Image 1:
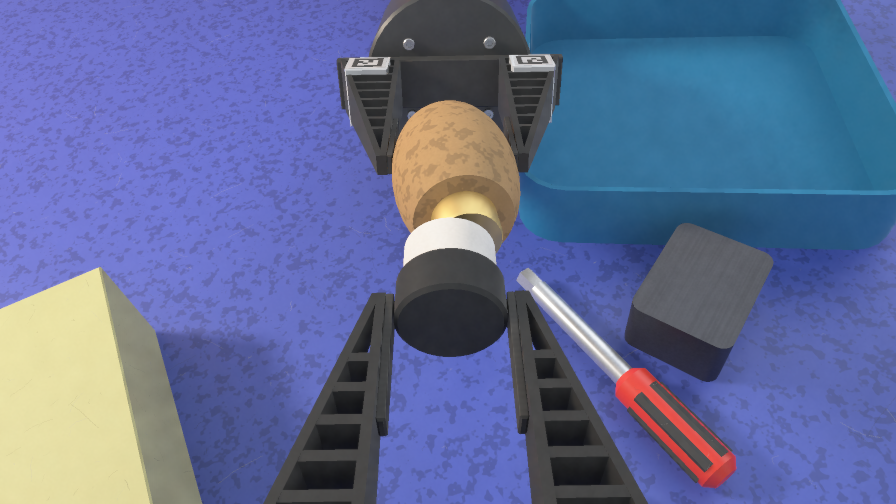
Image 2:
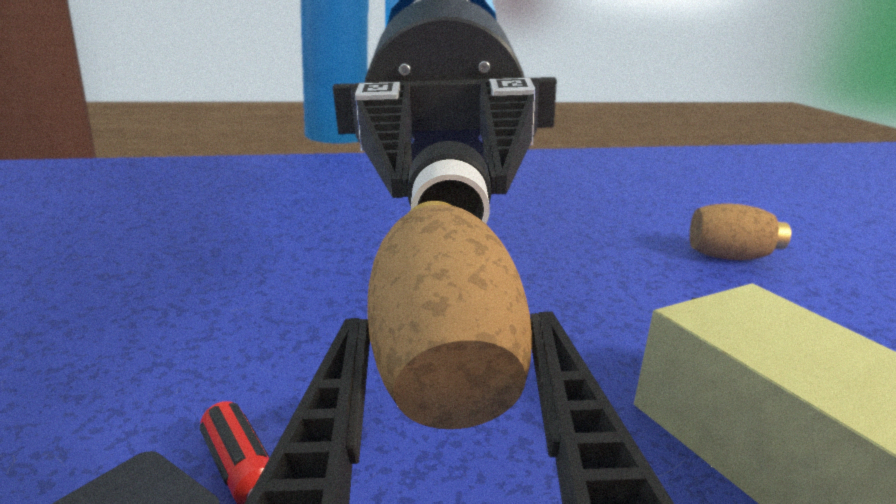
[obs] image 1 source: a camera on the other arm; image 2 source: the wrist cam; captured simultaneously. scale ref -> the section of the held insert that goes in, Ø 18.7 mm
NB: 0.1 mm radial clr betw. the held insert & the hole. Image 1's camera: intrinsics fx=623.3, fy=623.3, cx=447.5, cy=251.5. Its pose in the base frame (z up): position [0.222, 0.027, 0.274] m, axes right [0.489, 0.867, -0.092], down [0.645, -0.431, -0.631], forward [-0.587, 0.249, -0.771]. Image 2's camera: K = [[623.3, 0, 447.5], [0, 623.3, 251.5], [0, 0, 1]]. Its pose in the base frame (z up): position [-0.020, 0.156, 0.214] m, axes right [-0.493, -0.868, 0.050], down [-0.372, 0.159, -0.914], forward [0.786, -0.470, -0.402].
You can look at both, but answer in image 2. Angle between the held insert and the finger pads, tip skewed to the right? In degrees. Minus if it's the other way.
-5
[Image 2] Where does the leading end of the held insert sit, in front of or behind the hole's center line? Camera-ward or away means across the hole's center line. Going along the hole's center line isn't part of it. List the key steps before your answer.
Image 2: tip at x=432, y=226, hole at x=450, y=210
Image 1: tip at x=469, y=241, hole at x=449, y=251
Let g be the gap along the axis, d the offset away from image 2's camera, and s the offset to the right in image 2
s ≈ -5.2 mm
In image 2 it looks 4.4 mm out along the axis: 0.45 g + 0.89 d + 0.03 s = 4.4
In image 1 it looks 2.7 mm out along the axis: 0.7 g - 0.72 d - 0.01 s = 2.7
Solving: g = 6.0 mm, d = 2.1 mm
So: Behind
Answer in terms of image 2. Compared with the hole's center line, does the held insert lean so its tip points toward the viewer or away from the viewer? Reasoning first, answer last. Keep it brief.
Tip at x=432, y=226
50 mm back along its center line: x=454, y=354
If it were straight, that would be at x=432, y=333
The difference has a component of 22.7 px away from the viewer
At about 3.56 px/mm, that's 22.7 / 3.56 = 6.4 mm
Its rear end leans asin(6.4 / 50) = 7° that way, so its tip points toward the viewer
So: Toward
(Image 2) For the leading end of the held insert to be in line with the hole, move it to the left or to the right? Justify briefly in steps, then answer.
Tip at x=432, y=226, hole at x=450, y=210
Gap along the axis ≈ 6.0 mm
Pushed straight in, it lands at x=433, y=217
Its miss has a component of 17.5 px to the left
Scale that way ≈ 3.38 px/mm
Offset = 17.5 / 3.38 = 5.2 mm
So: Right
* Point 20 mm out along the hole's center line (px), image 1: x=448, y=201
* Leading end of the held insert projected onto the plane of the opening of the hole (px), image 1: x=469, y=257
